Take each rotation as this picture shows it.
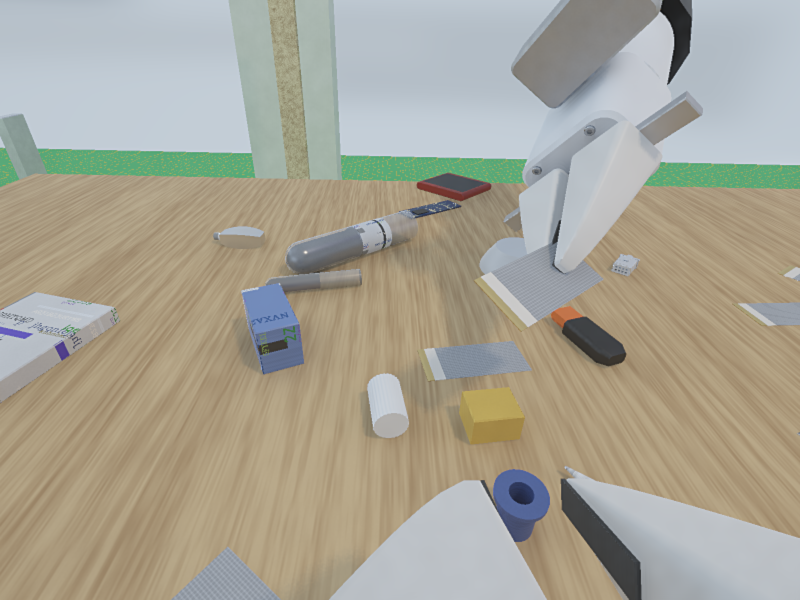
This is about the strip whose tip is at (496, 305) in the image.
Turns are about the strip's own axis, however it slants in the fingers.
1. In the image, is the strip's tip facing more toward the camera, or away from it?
toward

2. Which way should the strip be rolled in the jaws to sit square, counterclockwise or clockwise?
clockwise
